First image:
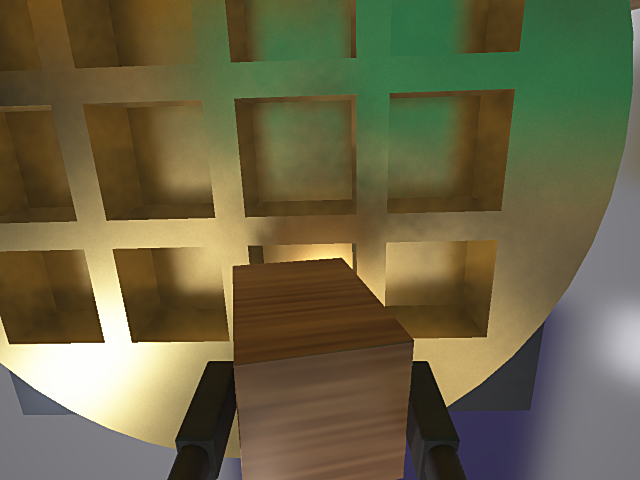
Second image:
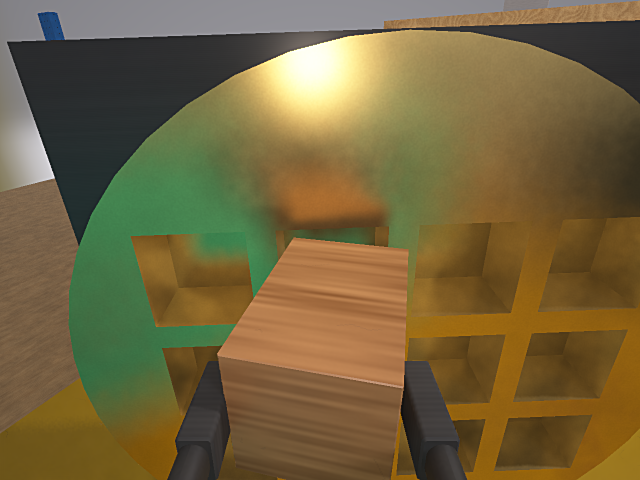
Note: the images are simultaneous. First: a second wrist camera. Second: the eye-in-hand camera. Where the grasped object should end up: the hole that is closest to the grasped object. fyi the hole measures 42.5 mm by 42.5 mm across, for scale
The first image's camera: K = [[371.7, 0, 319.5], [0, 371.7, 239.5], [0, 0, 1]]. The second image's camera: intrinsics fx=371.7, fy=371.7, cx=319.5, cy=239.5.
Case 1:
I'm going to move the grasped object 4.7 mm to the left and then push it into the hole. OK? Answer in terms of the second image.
No. Tilt the grasped object's tail end 14.1° to the right, pivoting on its leading end. Then make that move, and push it straight in.
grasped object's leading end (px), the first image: x=290, y=311
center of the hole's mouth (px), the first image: x=304, y=294
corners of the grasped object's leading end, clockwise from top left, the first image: x=232, y=265, x=341, y=257, x=340, y=350, x=239, y=363
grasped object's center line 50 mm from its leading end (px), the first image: x=319, y=401
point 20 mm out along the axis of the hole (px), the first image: x=300, y=318
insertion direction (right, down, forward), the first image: [0.02, -0.29, 0.96]
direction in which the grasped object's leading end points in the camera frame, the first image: [-0.22, -0.27, 0.94]
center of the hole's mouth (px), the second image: x=333, y=277
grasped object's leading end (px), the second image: x=347, y=290
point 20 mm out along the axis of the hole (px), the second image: x=336, y=307
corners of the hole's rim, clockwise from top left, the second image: x=275, y=230, x=389, y=226, x=384, y=318, x=283, y=322
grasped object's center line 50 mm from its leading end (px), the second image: x=316, y=401
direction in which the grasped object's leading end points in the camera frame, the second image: [0.22, -0.44, 0.87]
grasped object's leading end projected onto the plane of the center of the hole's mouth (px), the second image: x=344, y=274
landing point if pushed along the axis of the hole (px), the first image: x=293, y=297

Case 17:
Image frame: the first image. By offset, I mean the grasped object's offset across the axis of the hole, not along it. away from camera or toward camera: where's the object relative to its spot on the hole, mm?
away from camera, 2.1 mm

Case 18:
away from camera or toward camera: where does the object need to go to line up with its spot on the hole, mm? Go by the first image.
toward camera, 2.1 mm

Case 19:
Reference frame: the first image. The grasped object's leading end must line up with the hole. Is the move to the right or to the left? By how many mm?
right, 4.3 mm

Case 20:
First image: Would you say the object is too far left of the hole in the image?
Yes
